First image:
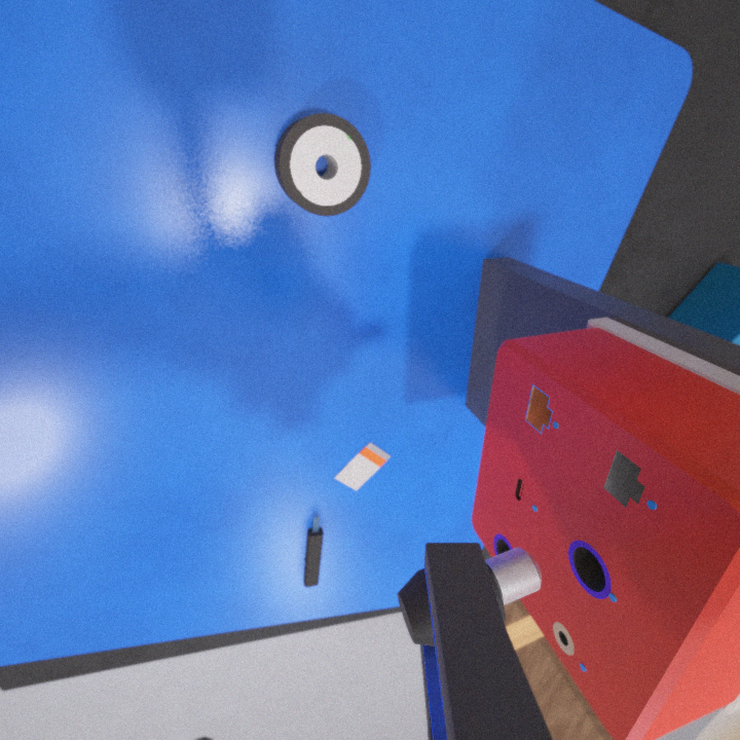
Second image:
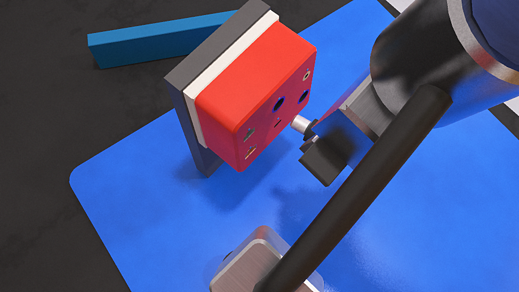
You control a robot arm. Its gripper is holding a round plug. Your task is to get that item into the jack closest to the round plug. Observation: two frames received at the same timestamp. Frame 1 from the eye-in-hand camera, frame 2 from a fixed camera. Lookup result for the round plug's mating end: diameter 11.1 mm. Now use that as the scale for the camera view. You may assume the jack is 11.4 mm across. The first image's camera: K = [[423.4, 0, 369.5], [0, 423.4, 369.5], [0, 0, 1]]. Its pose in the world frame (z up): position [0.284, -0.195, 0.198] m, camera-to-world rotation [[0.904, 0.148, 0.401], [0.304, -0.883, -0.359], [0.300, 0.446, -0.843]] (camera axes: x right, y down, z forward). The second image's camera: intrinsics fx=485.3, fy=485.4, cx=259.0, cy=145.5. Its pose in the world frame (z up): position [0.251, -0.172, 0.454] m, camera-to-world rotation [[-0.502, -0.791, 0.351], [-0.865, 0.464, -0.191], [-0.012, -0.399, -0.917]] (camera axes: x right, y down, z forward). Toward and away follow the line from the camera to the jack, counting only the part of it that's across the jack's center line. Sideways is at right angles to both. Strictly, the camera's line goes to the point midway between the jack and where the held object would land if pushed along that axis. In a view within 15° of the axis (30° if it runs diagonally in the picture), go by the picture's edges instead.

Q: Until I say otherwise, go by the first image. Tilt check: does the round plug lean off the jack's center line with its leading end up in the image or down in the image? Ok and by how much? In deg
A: Up, 4 degrees
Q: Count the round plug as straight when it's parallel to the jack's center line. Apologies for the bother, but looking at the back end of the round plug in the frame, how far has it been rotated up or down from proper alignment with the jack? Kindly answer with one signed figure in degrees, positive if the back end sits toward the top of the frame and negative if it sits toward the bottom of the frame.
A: -4°
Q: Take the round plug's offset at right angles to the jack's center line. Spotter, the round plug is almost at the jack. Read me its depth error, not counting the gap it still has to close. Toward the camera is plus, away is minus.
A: -1.4 mm
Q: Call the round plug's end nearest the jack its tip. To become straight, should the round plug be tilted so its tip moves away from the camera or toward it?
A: It should be tilted so its tip moves away from the camera.
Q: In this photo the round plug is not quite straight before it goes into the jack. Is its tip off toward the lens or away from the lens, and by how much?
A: Toward the lens, 7°
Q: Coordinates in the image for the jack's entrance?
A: [588, 569]
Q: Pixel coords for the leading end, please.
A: [532, 566]
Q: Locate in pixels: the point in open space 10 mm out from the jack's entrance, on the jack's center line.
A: [557, 579]
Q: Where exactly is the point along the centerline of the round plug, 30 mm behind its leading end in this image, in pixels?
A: [430, 607]
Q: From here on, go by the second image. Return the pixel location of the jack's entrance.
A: [278, 104]
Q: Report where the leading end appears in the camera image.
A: [292, 120]
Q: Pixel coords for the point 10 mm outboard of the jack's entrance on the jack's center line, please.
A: [289, 112]
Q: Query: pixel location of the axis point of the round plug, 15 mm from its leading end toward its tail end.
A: [310, 130]
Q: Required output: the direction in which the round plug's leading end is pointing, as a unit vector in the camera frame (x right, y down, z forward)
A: [-0.84, -0.50, 0.22]
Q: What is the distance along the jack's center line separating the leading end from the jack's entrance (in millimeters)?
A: 14.6 mm
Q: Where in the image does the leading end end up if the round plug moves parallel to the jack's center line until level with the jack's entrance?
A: [277, 108]
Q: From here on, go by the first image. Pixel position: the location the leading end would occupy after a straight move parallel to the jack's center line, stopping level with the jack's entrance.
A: [577, 552]
